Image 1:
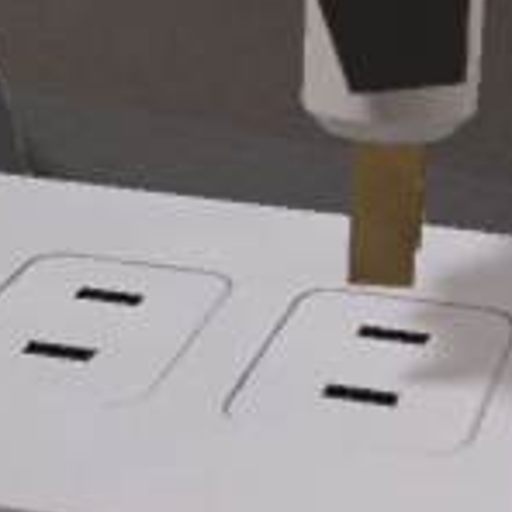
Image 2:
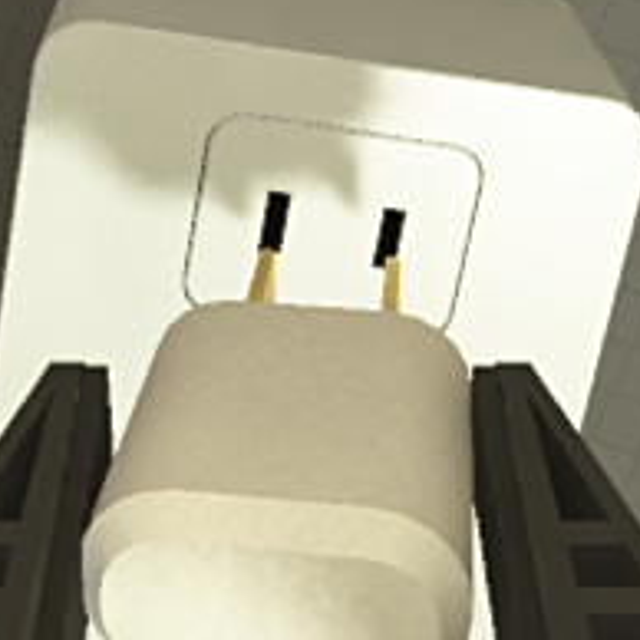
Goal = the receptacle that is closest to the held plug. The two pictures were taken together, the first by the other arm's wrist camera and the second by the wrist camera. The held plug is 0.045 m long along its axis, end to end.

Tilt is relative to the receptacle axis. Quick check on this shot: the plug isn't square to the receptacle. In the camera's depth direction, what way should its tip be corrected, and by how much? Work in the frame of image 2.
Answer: Toward the camera, 2°
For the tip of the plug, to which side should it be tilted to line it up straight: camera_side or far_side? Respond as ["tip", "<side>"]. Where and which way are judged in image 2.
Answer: ["tip", "camera_side"]
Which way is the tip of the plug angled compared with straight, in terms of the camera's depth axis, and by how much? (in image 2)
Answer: Away from the camera, 2°
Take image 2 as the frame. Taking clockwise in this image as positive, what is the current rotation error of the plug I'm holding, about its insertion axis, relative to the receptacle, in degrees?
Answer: -10°
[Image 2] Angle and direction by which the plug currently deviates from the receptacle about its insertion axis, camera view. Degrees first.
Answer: 10° counterclockwise
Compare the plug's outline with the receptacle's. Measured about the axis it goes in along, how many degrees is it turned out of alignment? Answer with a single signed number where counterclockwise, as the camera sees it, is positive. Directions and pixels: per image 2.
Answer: +10 degrees
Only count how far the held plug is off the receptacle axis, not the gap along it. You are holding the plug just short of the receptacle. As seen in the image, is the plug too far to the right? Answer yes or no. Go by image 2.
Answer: No
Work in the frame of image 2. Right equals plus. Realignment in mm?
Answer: 0.7 mm
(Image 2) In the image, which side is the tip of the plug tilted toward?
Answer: Right
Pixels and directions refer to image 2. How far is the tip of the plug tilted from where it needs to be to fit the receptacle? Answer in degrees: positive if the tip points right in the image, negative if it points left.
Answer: +9°
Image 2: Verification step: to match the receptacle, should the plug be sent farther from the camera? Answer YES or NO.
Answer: YES
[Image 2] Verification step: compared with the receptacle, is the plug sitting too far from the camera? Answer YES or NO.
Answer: NO
